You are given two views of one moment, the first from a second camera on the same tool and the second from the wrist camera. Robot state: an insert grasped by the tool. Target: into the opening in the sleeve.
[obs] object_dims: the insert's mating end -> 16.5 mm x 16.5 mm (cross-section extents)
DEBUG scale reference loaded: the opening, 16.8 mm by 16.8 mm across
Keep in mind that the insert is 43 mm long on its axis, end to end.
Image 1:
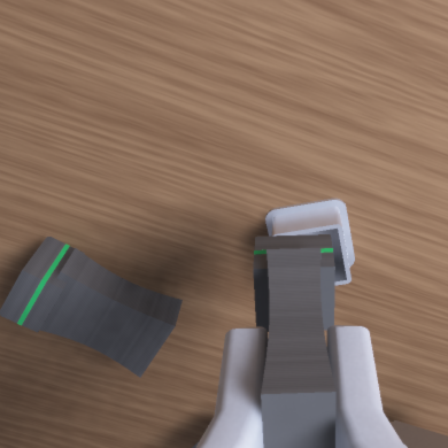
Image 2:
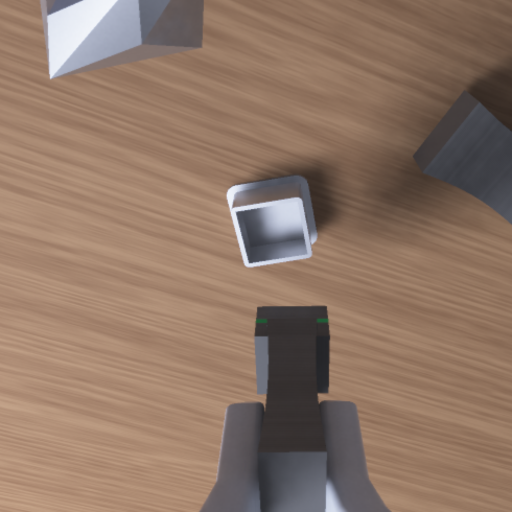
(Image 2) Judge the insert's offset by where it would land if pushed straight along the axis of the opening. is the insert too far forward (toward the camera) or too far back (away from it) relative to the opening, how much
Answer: too far back, 14.6 mm
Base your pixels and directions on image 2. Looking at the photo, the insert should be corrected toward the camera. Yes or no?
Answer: Yes
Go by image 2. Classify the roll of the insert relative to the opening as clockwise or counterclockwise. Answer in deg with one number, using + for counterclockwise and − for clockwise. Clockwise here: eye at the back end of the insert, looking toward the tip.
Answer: -9
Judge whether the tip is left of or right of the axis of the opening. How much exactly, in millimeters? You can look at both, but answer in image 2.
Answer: right, 5.3 mm
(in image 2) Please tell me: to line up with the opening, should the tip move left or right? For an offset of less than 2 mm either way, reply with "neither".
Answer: left
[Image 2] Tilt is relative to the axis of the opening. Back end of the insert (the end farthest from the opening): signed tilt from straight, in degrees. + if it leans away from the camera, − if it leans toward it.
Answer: -3°
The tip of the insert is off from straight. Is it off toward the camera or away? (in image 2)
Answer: away
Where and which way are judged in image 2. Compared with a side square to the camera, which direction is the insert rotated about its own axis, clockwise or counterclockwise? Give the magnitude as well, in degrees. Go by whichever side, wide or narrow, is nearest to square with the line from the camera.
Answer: counterclockwise, 1°
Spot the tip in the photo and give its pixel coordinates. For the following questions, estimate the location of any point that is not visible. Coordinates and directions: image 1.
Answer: [293, 264]
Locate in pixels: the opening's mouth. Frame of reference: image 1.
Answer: [312, 259]
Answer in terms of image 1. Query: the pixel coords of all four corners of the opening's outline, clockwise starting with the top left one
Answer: [276, 238], [337, 228], [347, 280], [287, 289]
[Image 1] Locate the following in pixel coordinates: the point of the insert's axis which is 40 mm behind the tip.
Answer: [298, 425]
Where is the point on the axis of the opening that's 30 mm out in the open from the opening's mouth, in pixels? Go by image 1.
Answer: [317, 339]
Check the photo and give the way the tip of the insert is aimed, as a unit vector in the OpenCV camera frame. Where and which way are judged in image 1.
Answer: [-0.03, -0.38, 0.93]
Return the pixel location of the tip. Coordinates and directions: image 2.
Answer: [292, 332]
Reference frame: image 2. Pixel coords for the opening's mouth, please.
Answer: [272, 233]
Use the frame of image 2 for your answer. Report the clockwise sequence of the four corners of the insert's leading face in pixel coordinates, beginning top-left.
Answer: [259, 306], [324, 305], [324, 357], [261, 358]
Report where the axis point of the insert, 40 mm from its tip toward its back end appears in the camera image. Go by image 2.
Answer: [292, 480]
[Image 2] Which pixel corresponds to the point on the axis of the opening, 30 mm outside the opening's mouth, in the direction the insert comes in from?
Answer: [269, 302]
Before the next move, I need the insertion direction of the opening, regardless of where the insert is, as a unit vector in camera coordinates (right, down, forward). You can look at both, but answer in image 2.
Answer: [-0.02, -0.45, 0.89]
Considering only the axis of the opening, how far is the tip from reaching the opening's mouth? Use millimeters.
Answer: 23.0 mm
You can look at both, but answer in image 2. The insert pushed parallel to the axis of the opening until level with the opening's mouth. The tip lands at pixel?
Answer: [291, 277]
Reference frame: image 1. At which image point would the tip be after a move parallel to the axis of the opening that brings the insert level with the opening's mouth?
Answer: [293, 212]
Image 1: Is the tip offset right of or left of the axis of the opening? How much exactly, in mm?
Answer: left, 4.6 mm
